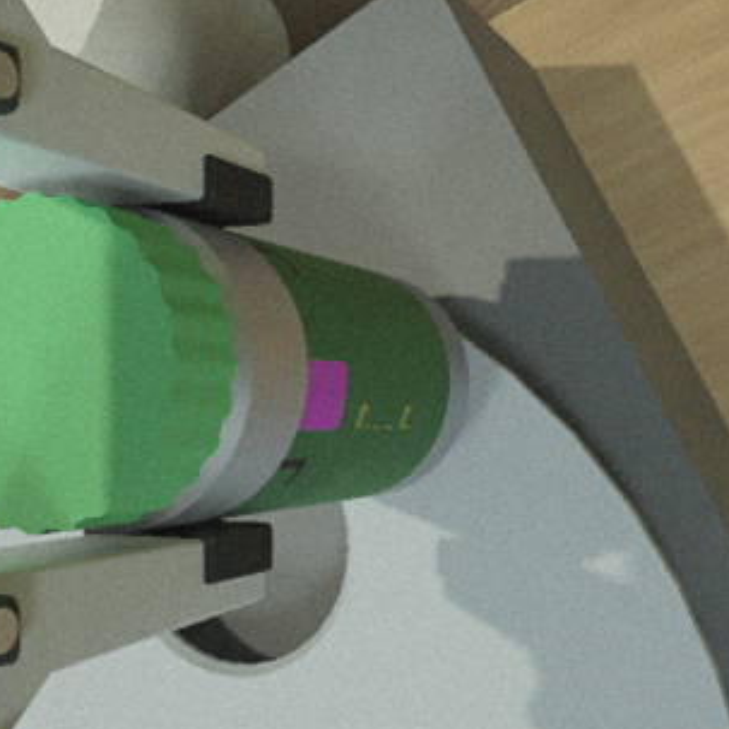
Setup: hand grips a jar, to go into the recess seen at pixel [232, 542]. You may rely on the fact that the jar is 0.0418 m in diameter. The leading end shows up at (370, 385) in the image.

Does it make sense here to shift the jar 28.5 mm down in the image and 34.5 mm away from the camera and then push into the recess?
Yes. It's already straight, so go ahead.
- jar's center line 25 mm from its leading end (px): (305, 381)
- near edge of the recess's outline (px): (343, 536)
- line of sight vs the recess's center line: 33 deg
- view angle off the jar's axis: 26 deg
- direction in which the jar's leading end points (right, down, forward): [0.34, 0.00, 0.94]
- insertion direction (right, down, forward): [0.34, 0.00, 0.94]
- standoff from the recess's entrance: 2.6 mm
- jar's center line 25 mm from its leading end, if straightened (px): (305, 381)
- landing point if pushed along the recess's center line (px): (376, 385)
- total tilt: 0 deg
